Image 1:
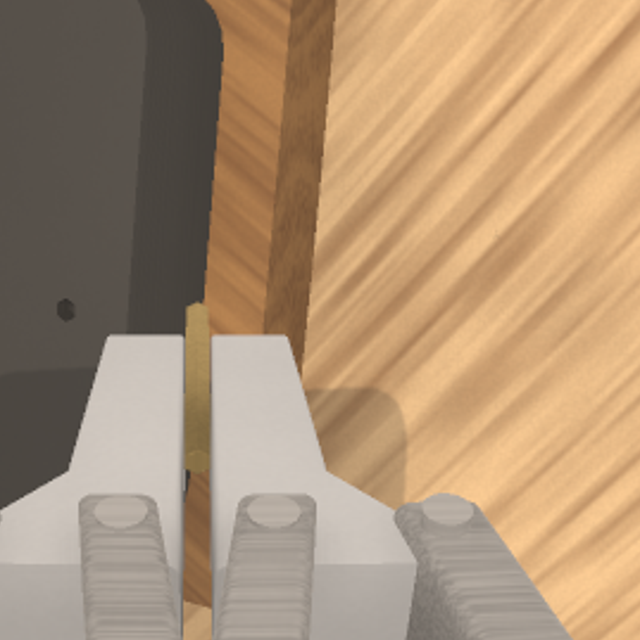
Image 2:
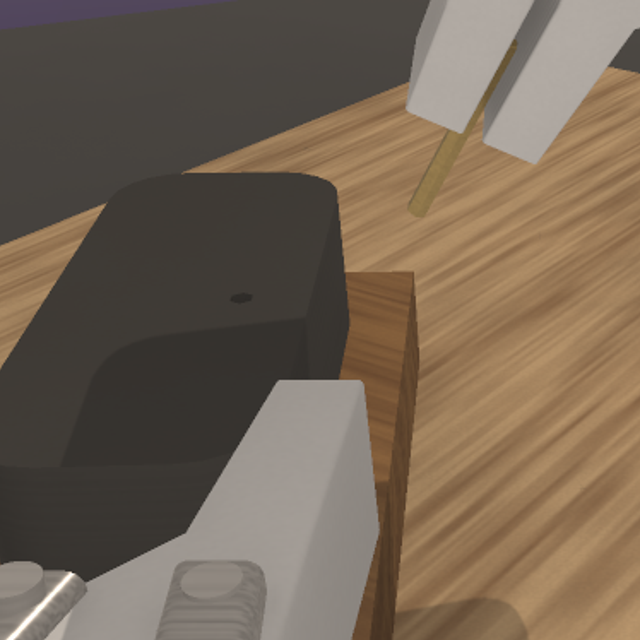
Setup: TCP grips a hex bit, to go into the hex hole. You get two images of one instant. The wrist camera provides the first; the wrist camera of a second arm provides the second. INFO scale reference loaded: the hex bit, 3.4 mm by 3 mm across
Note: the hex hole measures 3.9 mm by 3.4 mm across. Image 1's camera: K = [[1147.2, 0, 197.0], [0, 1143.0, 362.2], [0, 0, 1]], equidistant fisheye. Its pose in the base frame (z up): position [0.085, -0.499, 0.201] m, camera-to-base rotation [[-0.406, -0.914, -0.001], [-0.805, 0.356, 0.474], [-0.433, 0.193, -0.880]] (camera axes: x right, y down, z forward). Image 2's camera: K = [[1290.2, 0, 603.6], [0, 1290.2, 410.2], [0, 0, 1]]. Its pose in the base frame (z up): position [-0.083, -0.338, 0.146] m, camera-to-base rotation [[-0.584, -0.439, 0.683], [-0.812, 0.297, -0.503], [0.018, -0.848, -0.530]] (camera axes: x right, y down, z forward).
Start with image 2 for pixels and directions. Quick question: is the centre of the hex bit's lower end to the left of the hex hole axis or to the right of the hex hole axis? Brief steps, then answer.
Tip at [415, 211], hex hole at [241, 298]
Gap along the axis ≈ 12.1 mm
Pushed straight in, it lands at [420, 278]
Its miss has a component of 179.9 px right
Scale that way ≈ 6.22 px/mm
Offset = 179.9 / 6.22 = 28.9 mm
=> Right
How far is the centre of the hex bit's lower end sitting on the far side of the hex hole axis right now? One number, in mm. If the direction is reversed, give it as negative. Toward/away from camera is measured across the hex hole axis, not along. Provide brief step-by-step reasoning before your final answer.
Image 2: tip at [415, 211], hex hole at [241, 298]
Image 1: tip at [197, 312], hex hole at [66, 310]
Let g be the gap along the axis, d the offset away from image 2's camera, and s the offset to the right in image 2
s ≈ 28.9 mm
In image 2 it looks 10.7 mm out along the axis: 0.9 g + 0.44 d - 0.03 s = 10.7
In image 1 it looks 5.3 mm across the axis (down is positive): -0.97 d + 0.24 s = 5.3
Solving: g = 12.0 mm, d = 1.7 mm
=> 1.7
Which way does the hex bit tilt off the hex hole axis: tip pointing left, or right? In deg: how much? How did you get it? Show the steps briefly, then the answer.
Tip at [415, 211]
10 mm back along its center line: [439, 166]
If it were straight, that would be at [412, 152]
The difference has a component of 25.0 px right
At about 6.39 px/mm, that's 25.0 / 6.39 = 3.9 mm
Its tail end leans asin(3.9 / 10) = 23° that way, so its tip points left
=> Left, 23 deg
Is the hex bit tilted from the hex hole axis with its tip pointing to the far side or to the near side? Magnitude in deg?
Far side, 21 deg
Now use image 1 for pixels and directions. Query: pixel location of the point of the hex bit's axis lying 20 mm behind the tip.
[197, 389]
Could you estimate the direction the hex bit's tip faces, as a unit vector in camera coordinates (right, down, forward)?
[0.00, -0.50, 0.86]
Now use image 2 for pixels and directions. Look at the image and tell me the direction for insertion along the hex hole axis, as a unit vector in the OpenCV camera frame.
[-0.02, 0.85, 0.53]
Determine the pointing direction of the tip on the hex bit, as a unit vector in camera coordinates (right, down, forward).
[-0.47, 0.59, 0.65]
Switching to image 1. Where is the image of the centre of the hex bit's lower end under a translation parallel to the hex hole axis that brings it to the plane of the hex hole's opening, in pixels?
[233, 299]
